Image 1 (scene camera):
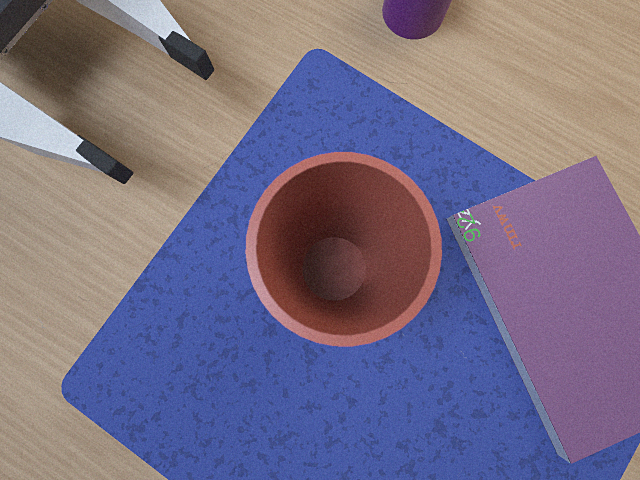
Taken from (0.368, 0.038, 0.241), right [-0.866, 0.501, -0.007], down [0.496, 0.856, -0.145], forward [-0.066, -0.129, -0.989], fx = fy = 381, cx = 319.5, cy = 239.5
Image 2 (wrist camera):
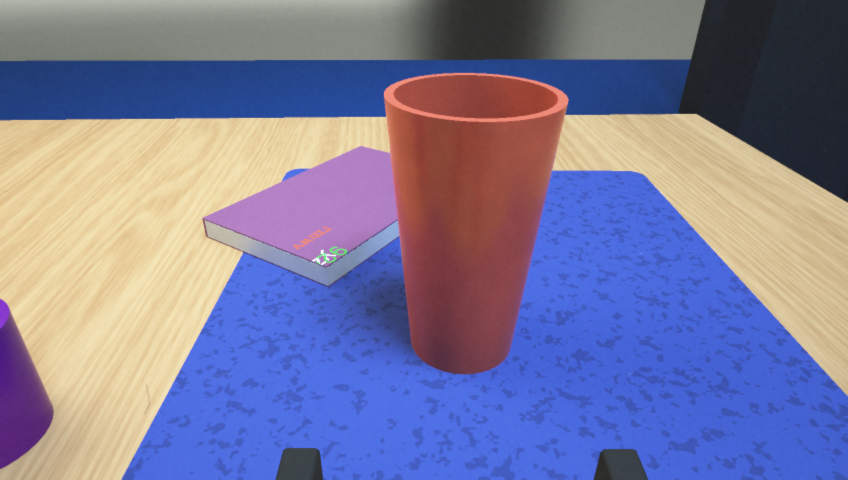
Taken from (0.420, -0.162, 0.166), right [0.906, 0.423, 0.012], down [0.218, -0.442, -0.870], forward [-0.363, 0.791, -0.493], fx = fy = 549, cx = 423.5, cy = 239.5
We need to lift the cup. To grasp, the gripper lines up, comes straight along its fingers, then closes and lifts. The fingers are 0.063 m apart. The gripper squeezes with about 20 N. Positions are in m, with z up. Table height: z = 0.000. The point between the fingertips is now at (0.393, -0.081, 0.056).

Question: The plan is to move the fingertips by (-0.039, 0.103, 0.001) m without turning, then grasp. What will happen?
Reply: It's held firmly, and lifts cleanly.
